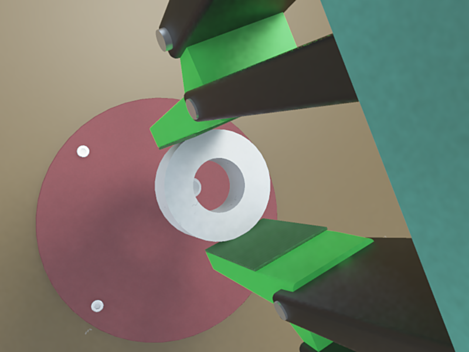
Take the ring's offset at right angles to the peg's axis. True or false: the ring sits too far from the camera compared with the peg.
True
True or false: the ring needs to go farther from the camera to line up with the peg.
False
